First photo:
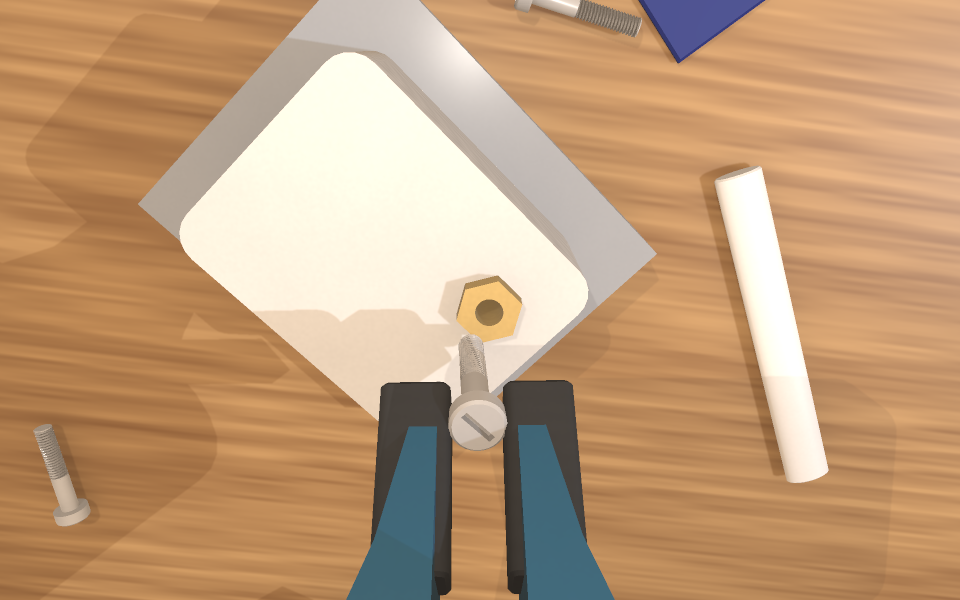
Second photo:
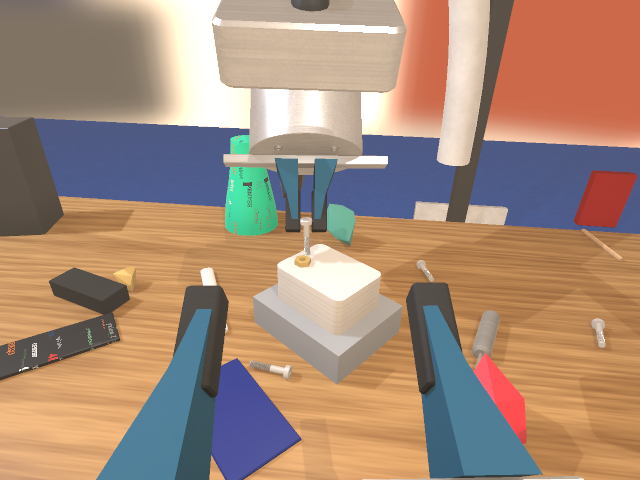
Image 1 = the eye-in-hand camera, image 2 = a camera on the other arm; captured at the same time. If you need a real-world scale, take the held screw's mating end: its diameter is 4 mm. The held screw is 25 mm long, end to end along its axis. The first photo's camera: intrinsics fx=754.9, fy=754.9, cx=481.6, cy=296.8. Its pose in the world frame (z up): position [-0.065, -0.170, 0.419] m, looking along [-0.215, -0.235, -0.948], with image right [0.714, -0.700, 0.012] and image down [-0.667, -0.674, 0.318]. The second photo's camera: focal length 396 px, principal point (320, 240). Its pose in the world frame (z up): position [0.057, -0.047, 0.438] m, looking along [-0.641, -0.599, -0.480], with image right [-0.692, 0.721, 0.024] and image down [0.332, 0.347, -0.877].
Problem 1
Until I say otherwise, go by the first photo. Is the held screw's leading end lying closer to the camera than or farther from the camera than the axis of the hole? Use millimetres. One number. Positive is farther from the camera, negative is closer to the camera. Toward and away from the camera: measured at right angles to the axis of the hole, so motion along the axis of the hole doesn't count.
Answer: 5.3
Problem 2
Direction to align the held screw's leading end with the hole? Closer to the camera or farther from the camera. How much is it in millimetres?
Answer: Closer, 5.3 mm
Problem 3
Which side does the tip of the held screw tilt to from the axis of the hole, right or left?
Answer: Left
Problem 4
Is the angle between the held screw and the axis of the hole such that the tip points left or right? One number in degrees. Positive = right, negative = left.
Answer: -2
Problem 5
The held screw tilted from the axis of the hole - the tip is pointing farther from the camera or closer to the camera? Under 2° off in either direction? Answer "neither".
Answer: Closer
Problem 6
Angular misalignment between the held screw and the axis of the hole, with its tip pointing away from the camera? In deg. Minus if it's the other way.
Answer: -3
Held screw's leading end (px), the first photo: (470, 345)
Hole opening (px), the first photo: (489, 312)
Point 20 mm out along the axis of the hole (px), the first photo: (492, 364)
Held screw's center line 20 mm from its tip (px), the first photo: (476, 409)
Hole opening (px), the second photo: (302, 259)
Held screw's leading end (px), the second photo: (307, 254)
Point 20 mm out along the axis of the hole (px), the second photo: (302, 230)
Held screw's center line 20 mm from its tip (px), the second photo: (306, 225)
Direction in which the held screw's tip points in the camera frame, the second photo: [0.02, 0.90, 0.43]
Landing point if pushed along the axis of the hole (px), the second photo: (307, 254)
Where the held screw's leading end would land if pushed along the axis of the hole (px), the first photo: (470, 344)
